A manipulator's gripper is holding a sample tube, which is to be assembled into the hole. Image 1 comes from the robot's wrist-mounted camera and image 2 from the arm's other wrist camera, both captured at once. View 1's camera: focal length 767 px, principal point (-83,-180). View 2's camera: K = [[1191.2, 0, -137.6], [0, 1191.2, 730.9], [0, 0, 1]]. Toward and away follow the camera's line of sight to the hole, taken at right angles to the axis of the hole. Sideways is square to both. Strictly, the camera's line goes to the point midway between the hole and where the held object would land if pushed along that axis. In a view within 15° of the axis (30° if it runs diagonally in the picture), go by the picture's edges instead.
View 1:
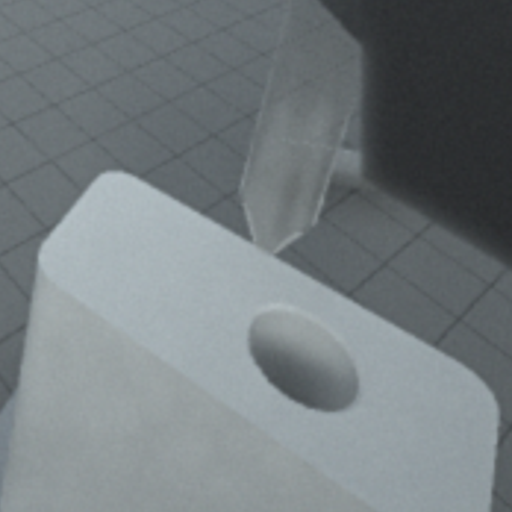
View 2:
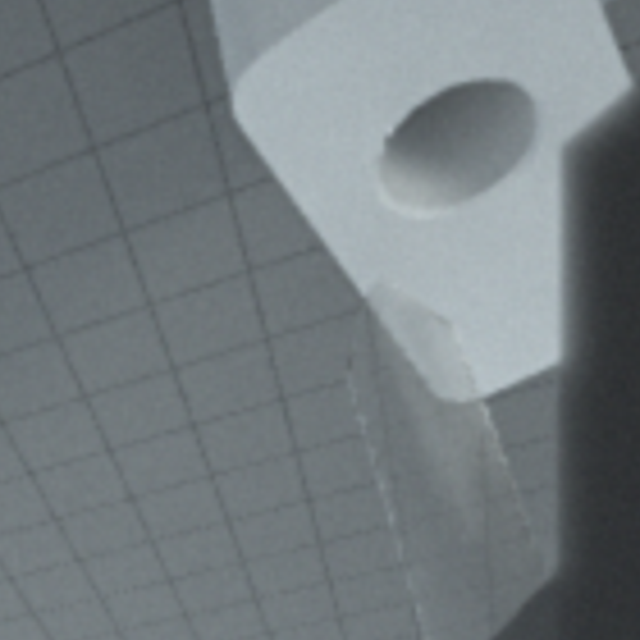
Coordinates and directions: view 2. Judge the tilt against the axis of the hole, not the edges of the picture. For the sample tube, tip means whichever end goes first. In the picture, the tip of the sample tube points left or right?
left
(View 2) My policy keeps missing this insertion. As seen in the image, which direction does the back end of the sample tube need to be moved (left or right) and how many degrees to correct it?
Left, 2 degrees
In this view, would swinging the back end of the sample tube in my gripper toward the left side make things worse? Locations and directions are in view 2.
No
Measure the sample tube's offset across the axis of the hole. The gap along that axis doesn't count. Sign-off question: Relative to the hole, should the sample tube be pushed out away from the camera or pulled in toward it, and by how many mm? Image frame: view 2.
In toward the camera, 9.4 mm
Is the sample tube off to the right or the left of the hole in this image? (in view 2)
The left
